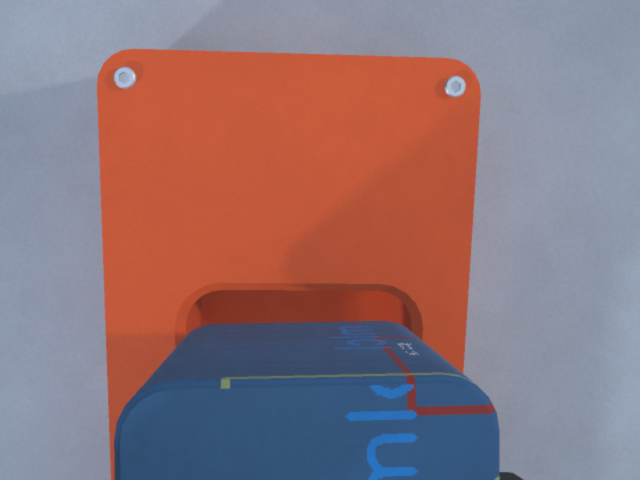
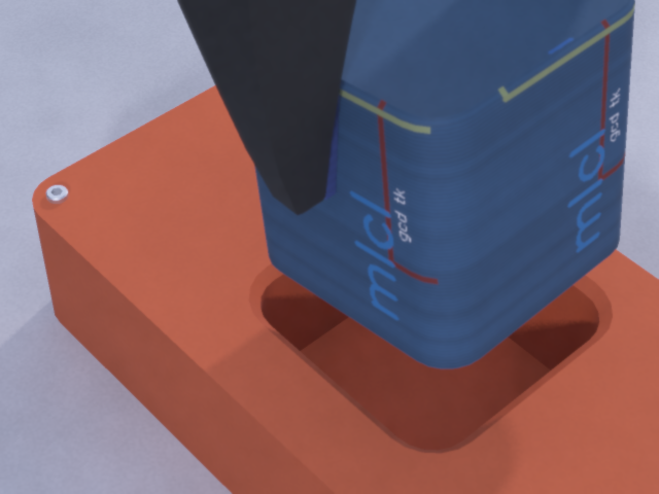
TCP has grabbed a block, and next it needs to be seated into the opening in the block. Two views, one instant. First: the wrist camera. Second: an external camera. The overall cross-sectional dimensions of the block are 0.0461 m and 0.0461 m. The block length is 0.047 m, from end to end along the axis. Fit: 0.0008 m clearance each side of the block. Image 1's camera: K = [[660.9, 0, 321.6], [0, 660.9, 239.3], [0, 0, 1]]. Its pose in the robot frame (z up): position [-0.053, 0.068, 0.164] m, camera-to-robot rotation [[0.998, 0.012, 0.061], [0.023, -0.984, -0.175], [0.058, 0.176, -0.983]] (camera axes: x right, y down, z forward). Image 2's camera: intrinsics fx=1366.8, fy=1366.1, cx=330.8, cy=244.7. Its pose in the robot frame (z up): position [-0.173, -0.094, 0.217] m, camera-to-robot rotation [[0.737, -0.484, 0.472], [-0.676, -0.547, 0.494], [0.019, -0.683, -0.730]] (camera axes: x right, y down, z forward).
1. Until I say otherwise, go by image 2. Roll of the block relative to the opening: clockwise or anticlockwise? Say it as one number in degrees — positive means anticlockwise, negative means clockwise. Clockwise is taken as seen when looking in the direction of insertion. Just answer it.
1
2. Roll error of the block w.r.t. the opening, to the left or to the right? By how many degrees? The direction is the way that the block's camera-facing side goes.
1° right
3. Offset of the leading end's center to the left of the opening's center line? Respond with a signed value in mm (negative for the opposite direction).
-1.0
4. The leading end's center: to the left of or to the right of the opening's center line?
Right
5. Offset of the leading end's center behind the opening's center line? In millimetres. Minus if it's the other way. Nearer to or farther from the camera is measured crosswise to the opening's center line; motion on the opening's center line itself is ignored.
-1.0
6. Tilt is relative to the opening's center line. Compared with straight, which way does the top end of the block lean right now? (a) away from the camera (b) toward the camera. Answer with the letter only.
a
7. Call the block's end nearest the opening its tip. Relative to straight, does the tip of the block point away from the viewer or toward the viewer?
toward
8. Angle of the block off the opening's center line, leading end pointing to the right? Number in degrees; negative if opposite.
7
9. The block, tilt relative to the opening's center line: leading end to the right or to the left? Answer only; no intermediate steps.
Right
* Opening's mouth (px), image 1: (299, 401)
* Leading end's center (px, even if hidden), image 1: (300, 442)
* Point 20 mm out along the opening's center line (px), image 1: (301, 447)
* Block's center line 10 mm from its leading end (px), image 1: (301, 461)
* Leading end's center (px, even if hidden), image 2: (442, 247)
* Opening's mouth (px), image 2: (430, 301)
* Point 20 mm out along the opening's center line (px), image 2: (438, 224)
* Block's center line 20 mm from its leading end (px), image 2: (438, 153)
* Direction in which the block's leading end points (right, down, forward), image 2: [0.09, 0.76, 0.64]
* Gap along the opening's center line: 15.5 mm
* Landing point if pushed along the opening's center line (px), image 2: (435, 306)
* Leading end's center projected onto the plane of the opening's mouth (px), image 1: (298, 407)
